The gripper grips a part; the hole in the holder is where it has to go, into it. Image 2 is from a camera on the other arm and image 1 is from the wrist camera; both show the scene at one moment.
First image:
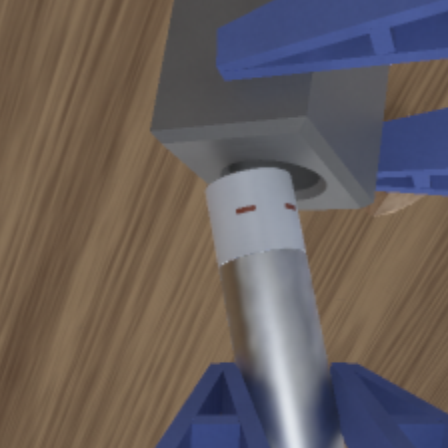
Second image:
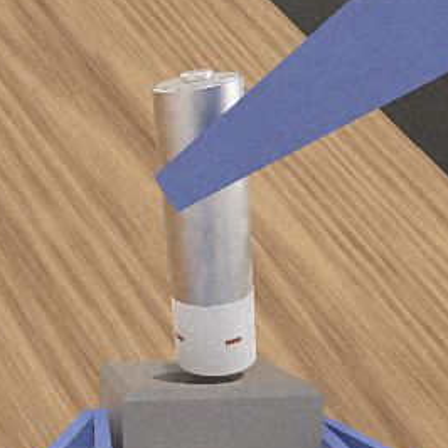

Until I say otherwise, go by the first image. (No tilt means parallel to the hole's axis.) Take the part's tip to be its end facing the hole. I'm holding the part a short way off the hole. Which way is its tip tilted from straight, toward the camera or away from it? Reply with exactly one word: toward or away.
toward
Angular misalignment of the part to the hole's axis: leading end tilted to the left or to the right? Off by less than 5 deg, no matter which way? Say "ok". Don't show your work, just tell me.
left
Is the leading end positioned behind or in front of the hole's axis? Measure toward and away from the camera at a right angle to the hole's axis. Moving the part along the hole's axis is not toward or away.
in front
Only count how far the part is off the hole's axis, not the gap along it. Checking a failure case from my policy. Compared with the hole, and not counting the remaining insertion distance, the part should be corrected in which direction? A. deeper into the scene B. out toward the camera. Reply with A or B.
A
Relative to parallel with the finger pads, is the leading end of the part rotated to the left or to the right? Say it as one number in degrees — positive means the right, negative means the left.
-8.1
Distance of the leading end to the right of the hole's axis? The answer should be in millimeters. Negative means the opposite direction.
-4.2
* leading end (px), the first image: (247, 182)
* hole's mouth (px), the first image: (272, 181)
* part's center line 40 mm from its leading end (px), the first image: (292, 421)
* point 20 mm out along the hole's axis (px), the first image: (256, 293)
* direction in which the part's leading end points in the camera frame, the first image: [-0.14, -0.96, 0.23]
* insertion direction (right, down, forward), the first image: [0.18, -0.96, 0.24]
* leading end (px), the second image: (216, 358)
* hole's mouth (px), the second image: (193, 373)
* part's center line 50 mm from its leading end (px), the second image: (196, 79)
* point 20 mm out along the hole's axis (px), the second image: (195, 263)
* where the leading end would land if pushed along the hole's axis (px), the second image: (215, 369)
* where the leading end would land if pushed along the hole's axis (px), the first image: (249, 170)
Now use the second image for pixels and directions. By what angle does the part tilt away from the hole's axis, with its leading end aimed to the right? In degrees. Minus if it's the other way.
5.0
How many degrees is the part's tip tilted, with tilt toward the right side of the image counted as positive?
5.0°
